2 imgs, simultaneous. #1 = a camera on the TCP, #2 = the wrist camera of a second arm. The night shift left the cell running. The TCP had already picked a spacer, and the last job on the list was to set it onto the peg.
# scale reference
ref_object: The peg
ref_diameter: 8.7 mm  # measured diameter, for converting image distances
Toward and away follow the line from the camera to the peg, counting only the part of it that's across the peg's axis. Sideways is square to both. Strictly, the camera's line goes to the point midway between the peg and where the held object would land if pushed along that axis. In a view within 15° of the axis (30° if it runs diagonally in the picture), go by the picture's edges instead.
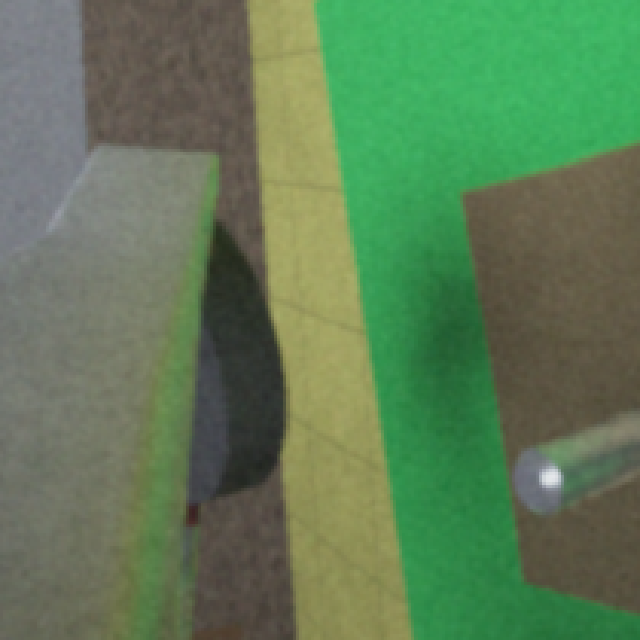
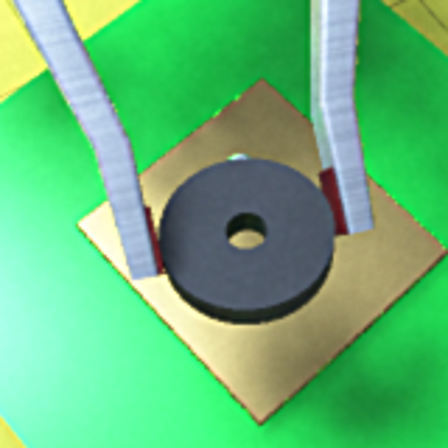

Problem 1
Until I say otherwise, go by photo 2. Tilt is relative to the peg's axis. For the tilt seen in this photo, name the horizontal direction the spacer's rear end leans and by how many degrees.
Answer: Left, 2°
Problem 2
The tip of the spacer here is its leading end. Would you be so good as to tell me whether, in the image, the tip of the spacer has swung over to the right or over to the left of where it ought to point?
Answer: It has swung 2° over to the right.
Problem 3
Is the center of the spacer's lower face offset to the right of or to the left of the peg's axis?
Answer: right
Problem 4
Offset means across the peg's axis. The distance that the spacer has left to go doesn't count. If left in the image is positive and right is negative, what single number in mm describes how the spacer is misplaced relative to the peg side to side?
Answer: -1.5 mm
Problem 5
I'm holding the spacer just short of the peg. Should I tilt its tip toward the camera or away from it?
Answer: Away from the camera.
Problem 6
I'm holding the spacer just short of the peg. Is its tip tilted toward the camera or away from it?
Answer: Toward the camera.
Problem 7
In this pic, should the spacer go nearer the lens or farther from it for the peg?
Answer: Farther
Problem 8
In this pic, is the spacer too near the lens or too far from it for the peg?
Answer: Too near
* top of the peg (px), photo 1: (529, 485)
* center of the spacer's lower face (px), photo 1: (207, 346)
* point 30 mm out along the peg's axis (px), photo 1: (293, 558)
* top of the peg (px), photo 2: (240, 165)
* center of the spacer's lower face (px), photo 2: (247, 248)
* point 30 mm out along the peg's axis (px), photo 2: (239, 110)
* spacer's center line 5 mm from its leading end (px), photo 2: (246, 237)
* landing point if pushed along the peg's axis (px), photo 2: (247, 288)
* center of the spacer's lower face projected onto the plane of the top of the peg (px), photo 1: (389, 314)
